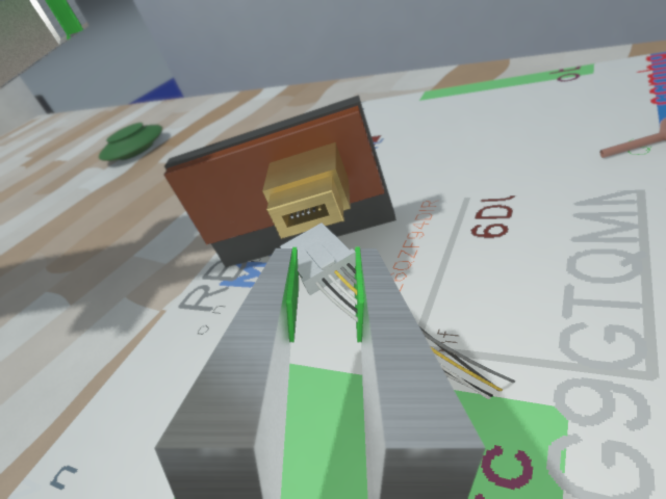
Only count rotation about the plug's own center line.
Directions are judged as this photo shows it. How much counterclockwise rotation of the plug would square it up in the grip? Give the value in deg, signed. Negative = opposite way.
-22
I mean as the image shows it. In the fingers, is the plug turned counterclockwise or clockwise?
Counterclockwise
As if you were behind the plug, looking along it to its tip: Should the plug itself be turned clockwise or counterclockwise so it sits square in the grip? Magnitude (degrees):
22° clockwise
